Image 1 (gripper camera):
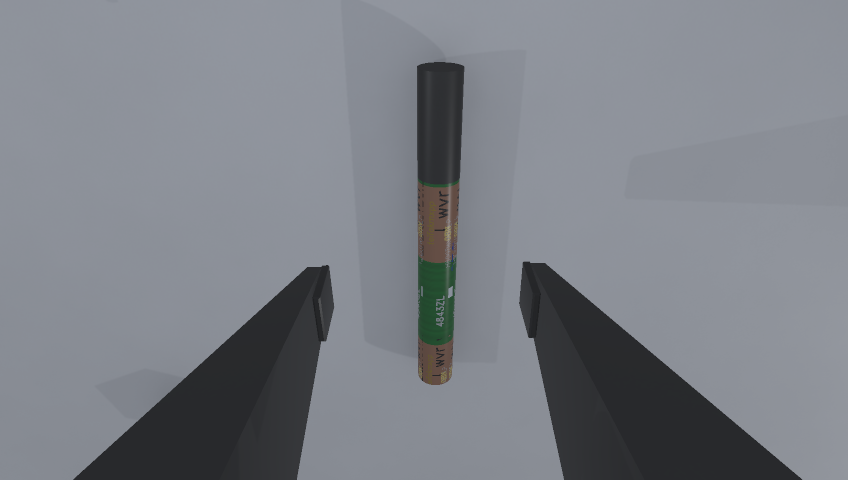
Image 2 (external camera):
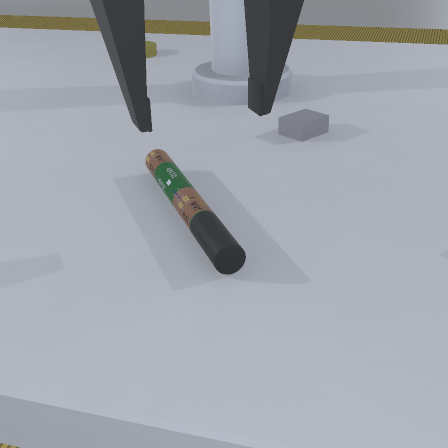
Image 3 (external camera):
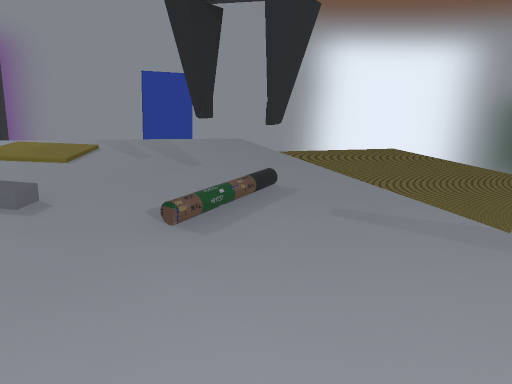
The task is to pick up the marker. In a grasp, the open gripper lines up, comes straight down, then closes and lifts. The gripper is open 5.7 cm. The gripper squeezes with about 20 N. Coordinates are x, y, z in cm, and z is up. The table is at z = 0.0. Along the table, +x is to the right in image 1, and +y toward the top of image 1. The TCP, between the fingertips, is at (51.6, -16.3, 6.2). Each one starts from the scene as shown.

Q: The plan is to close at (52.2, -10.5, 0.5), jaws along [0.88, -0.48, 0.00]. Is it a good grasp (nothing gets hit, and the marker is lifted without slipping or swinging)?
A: No.

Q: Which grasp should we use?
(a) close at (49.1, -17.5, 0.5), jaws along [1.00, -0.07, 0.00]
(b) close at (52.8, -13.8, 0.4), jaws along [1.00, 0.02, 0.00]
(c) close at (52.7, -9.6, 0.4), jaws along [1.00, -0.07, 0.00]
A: (b)

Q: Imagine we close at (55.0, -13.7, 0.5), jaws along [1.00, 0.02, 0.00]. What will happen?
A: A finger hits the marker on the way in.

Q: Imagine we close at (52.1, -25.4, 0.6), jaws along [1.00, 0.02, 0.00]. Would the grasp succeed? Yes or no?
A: Yes

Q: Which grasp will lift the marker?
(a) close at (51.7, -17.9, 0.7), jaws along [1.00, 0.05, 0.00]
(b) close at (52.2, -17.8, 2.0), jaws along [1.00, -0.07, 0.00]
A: (a)

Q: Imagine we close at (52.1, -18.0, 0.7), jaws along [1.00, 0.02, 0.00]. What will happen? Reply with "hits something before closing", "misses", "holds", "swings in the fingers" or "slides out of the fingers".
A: holds

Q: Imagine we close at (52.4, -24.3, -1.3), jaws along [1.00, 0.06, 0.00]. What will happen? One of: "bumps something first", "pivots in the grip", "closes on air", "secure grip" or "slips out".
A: bumps something first
